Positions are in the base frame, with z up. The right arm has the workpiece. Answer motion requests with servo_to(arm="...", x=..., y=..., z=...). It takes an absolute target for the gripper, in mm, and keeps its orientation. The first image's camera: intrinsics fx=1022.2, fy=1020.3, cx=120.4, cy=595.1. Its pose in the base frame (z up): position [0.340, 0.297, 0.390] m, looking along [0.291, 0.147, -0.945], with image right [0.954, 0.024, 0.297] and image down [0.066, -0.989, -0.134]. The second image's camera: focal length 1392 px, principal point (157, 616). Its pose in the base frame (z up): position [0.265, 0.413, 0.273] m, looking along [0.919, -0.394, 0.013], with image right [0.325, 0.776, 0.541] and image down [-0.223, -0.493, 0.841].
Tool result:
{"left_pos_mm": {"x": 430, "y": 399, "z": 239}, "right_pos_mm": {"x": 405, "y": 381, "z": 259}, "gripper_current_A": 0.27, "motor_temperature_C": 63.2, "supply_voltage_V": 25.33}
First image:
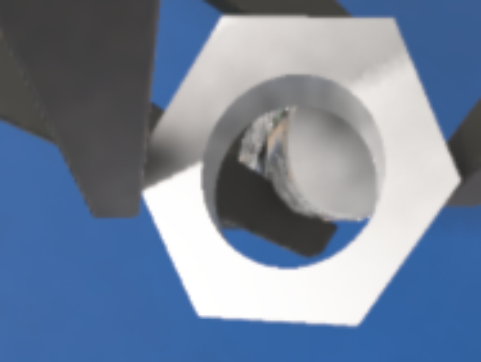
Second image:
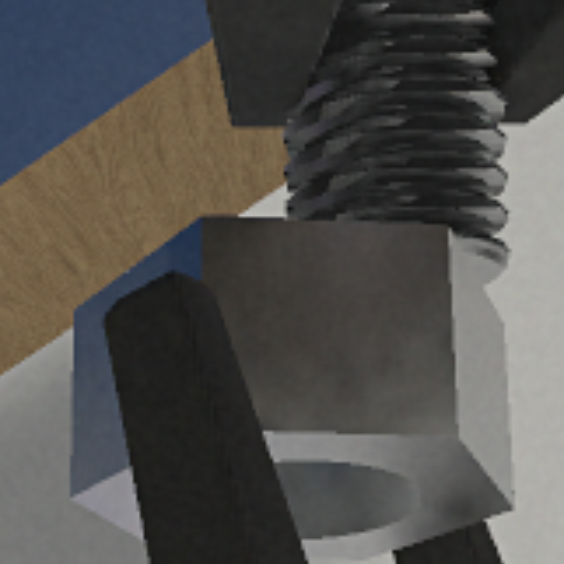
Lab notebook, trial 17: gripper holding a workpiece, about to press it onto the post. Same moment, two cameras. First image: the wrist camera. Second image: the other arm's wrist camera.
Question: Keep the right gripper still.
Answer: servo_to(arm="right", x=405, y=381, z=259)
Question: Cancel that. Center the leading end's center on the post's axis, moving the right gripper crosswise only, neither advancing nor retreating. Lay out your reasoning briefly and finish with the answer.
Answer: Now at {"x": 405, "y": 381, "z": 259}
Move by {"x": 8, "y": 7, "z": 6}
x: 405 + 8 = 413
y: 381 + 7 = 388
z: 259 + 6 = 265
So: servo_to(arm="right", x=413, y=388, z=265)
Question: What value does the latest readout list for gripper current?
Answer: 0.27 A
